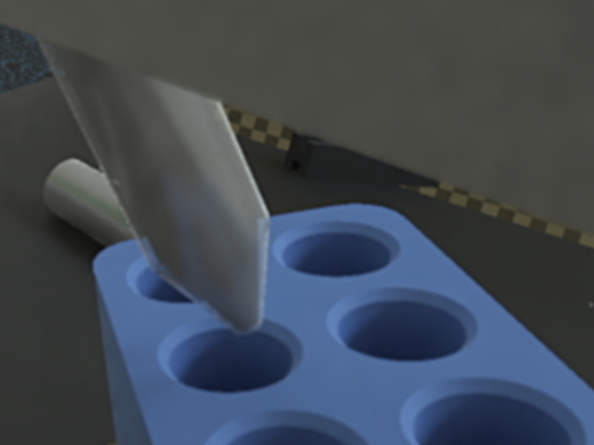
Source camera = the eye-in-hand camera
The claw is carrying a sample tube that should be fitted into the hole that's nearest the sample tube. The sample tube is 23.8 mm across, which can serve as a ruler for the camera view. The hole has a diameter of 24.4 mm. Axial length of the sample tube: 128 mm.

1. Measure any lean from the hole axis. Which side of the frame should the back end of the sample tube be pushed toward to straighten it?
Right
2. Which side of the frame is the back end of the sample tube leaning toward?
Left
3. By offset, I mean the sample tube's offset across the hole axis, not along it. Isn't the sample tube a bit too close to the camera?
Yes
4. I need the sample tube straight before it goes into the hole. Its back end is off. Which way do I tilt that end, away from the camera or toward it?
Away from the camera.
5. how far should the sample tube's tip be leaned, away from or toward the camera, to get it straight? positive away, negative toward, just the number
-8.1°
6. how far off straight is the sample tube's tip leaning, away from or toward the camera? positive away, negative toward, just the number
+8.1°
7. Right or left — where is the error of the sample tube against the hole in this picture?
Right
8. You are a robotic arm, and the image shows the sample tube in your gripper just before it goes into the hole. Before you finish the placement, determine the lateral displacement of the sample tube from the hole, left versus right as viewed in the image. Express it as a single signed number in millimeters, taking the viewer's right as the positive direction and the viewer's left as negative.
+3.9 mm
